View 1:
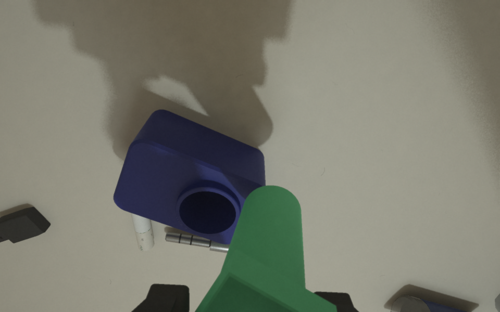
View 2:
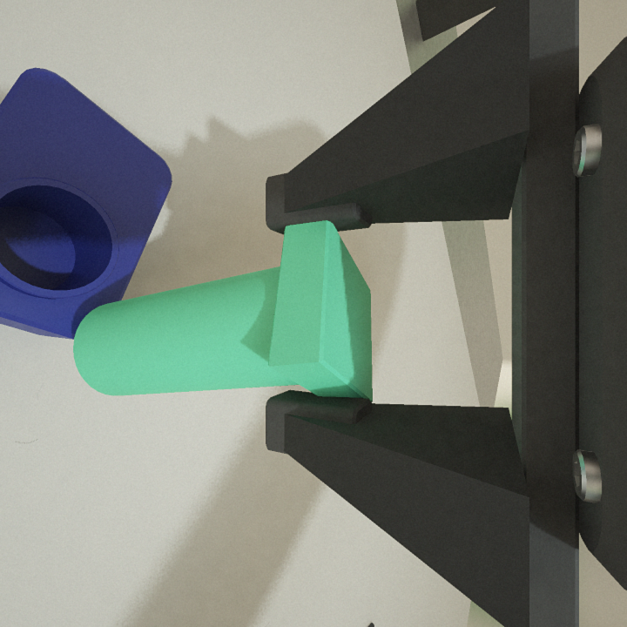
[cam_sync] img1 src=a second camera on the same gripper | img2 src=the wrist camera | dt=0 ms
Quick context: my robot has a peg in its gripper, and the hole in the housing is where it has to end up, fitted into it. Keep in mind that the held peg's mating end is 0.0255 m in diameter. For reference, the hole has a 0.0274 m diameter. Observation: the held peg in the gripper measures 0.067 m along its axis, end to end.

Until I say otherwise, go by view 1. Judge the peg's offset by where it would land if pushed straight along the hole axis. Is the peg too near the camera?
Yes

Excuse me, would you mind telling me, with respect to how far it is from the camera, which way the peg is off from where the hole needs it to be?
Too near the camera

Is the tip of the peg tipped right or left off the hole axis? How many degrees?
Right, 8°

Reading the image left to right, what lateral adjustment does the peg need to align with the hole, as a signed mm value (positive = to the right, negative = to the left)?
-29.3 mm

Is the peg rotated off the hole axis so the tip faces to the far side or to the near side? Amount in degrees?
Far side, 14°
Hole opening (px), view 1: (207, 213)
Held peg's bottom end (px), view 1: (271, 212)
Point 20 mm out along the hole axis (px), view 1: (201, 245)
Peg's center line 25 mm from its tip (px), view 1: (267, 244)
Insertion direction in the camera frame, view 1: [0.01, -0.52, 0.85]
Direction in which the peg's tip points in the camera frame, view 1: [0.13, -0.29, 0.95]
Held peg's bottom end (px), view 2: (121, 348)
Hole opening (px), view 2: (57, 238)
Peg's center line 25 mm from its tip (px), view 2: (191, 338)
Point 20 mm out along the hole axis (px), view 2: (87, 227)
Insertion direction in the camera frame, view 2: [-0.80, 0.00, 0.60]
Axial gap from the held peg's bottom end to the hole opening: 9.9 mm
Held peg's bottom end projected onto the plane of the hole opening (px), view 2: (105, 346)
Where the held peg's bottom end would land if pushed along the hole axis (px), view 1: (270, 197)

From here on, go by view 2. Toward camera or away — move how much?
7.8 mm toward the camera.
